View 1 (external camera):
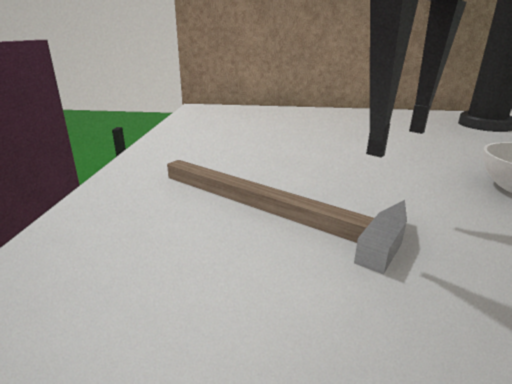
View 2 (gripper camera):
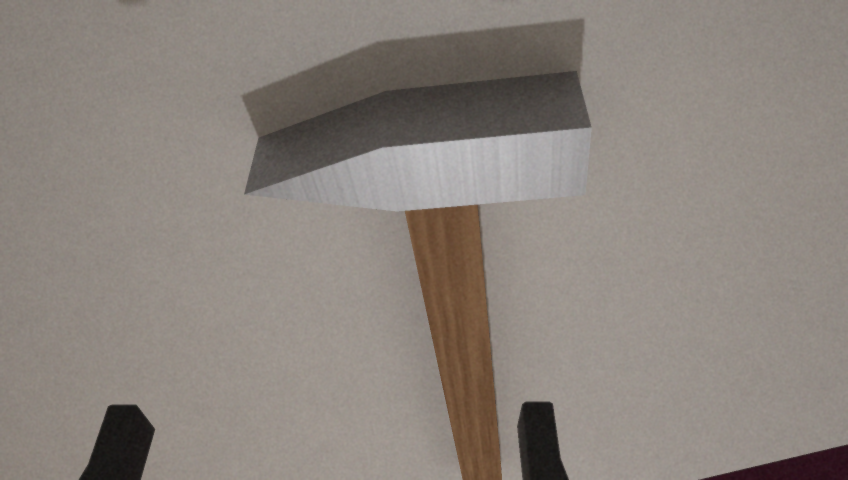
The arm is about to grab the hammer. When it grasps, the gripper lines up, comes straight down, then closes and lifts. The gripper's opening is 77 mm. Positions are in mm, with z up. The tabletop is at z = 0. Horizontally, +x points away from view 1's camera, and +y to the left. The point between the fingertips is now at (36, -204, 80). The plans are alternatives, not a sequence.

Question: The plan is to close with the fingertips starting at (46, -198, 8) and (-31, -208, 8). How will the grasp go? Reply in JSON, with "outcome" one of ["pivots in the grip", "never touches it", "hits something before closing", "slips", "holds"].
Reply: {"outcome": "holds"}

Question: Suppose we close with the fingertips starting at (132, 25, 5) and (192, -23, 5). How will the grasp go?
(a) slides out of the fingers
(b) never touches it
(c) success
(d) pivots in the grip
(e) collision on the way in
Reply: d

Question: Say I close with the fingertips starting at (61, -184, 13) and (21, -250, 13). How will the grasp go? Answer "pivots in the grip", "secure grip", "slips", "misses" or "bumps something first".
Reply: secure grip

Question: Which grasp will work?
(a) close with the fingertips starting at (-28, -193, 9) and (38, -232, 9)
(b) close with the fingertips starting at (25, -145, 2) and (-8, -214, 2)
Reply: (b)

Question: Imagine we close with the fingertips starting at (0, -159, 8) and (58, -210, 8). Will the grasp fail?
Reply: No

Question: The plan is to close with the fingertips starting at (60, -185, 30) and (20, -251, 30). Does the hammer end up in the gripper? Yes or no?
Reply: No

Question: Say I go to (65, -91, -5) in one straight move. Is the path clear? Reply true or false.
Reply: false

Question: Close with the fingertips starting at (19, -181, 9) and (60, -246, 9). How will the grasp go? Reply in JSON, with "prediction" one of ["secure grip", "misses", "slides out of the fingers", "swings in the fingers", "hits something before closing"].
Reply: {"prediction": "hits something before closing"}

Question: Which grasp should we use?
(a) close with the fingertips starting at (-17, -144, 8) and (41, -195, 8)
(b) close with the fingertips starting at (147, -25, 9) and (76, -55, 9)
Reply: (a)

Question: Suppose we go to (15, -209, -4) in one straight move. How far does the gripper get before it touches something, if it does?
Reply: About 61 mm
